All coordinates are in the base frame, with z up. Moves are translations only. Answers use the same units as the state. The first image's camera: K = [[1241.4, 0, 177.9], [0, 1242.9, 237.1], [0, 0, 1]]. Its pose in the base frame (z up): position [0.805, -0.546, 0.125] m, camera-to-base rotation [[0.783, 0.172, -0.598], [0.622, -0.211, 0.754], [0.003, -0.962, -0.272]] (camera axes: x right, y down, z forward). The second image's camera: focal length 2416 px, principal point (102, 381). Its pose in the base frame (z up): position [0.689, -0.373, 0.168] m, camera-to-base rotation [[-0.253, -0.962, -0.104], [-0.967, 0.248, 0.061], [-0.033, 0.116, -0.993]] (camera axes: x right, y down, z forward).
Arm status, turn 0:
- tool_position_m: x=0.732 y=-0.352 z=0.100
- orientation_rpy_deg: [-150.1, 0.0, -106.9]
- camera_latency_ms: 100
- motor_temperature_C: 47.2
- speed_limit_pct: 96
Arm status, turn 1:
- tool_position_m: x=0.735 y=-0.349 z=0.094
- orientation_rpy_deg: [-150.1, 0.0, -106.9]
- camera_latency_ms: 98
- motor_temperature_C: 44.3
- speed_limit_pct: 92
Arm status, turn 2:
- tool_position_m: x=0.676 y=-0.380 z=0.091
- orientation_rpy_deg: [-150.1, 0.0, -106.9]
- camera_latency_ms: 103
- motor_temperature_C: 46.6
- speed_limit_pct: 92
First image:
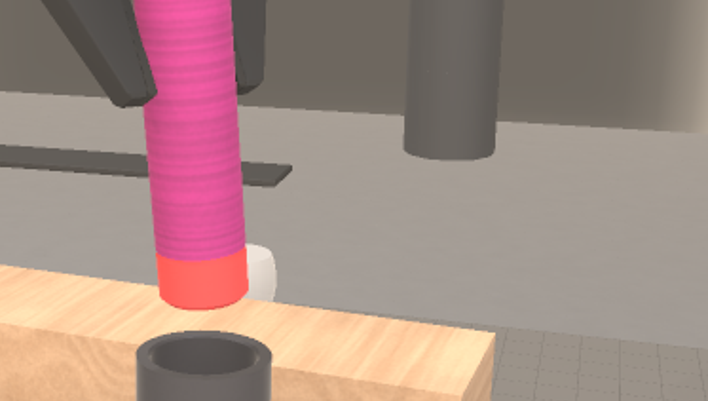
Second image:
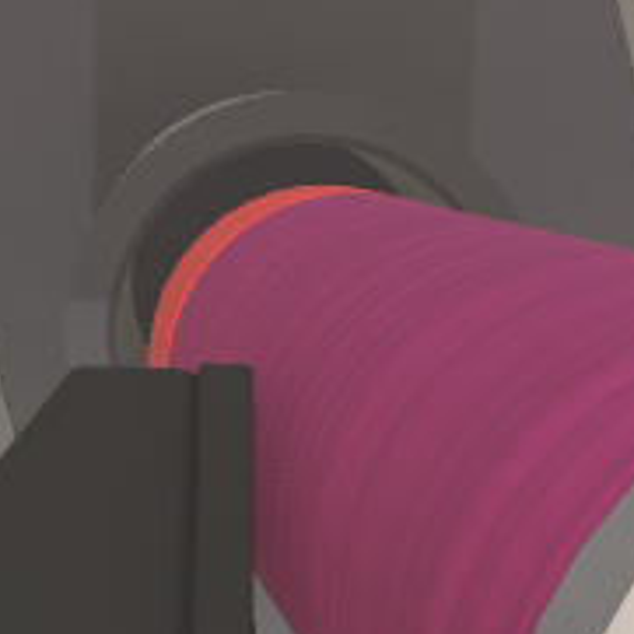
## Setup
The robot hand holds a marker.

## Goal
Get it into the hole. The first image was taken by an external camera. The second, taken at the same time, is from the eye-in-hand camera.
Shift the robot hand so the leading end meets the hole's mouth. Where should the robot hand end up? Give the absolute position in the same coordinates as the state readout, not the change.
x=0.676 y=-0.380 z=0.080
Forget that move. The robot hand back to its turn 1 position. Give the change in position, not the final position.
x=0.059 y=0.031 z=0.003
